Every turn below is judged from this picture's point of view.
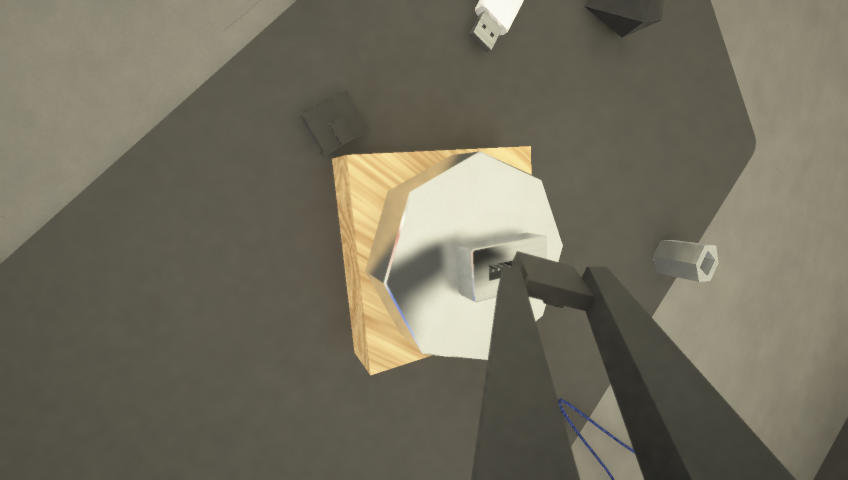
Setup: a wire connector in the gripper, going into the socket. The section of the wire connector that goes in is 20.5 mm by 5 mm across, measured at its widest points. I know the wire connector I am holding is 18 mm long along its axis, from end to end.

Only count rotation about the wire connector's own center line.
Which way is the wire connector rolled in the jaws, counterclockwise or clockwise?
clockwise
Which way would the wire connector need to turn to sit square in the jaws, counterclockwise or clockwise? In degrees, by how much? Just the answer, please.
counterclockwise, 16.7 degrees
